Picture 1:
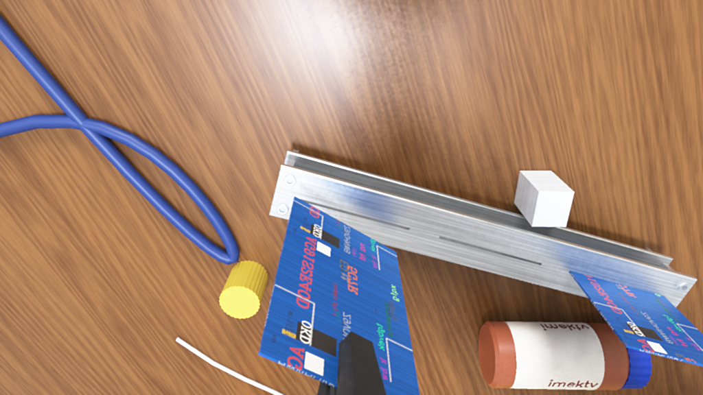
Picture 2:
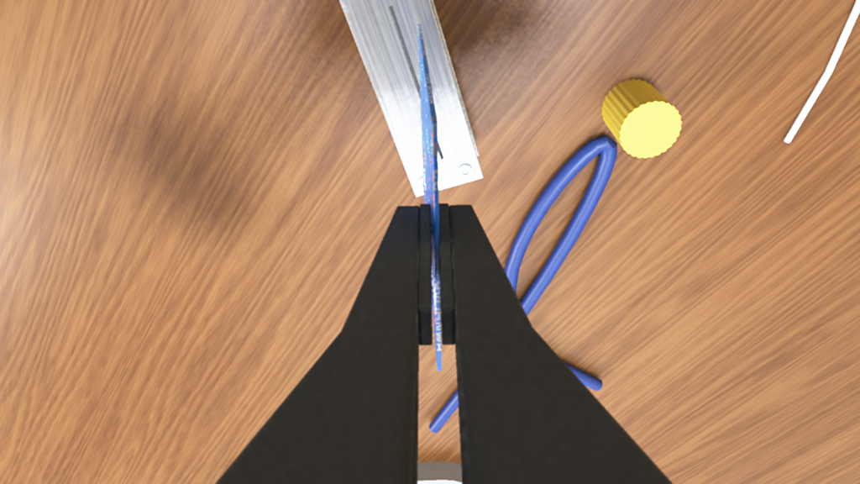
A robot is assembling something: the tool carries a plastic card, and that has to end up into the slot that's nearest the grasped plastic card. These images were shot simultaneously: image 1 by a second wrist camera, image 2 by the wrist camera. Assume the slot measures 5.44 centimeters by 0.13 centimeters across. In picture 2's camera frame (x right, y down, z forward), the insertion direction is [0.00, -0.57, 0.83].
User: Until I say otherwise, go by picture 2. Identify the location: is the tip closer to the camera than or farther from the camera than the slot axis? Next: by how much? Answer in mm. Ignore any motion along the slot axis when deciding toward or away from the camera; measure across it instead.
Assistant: 3.8 mm farther
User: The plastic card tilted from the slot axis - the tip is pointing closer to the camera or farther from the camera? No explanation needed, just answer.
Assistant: farther
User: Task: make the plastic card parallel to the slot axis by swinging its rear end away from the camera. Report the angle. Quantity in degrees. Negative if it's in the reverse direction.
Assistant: 3
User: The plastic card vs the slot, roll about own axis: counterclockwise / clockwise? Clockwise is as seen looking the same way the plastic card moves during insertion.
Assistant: clockwise
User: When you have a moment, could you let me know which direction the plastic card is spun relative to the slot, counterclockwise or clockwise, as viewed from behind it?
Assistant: Clockwise
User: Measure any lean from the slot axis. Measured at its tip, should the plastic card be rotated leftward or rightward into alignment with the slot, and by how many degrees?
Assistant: Rightward, 2°
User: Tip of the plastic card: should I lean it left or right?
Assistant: Right.
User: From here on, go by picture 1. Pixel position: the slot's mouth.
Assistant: [355, 214]
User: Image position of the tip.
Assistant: [346, 225]
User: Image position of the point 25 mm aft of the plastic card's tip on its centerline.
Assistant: [346, 258]
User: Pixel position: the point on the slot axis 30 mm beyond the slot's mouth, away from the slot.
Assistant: [355, 248]
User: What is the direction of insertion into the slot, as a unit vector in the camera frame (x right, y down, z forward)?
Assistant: [0.01, -0.42, 0.91]
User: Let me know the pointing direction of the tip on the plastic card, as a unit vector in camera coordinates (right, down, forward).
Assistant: [-0.01, -0.48, 0.88]
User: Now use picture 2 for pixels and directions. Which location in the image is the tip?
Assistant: [422, 113]
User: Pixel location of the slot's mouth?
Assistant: [418, 89]
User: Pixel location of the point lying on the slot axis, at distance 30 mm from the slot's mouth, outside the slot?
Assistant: [417, 123]
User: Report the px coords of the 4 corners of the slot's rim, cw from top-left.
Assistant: [389, 10], [393, 8], [443, 156], [440, 157]
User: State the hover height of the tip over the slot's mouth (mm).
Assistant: 12.6
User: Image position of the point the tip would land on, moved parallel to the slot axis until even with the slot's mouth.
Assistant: [422, 100]
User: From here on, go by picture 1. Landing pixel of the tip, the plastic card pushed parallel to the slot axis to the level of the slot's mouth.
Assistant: [347, 212]
